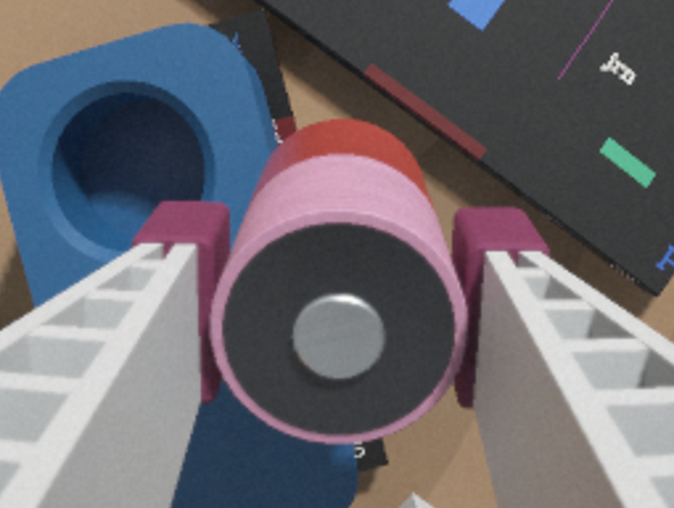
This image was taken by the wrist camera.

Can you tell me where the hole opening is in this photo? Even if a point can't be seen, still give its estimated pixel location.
[124, 172]

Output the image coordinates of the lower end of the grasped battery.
[341, 202]

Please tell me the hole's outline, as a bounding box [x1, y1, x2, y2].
[48, 92, 203, 252]

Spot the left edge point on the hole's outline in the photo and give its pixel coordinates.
[48, 172]

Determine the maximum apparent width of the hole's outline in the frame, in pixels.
161 px

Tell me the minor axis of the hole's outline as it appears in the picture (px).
154 px

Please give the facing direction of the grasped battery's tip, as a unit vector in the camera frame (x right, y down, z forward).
[0.01, -0.19, 0.98]

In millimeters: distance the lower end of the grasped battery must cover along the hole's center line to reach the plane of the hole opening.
Hard to tell from nearly end-on: about 8 to 24 mm. A side view would help.

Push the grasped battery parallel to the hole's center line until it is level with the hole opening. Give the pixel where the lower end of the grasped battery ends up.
[340, 198]

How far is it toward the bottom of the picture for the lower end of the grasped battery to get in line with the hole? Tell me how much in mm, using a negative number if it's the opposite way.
-4.1

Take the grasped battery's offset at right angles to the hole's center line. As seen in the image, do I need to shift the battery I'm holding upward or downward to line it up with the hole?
upward

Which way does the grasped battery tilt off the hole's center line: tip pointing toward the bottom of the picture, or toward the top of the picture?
Up

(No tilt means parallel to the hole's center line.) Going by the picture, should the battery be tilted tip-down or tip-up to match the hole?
tip-down

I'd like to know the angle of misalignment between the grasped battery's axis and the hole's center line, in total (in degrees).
12°
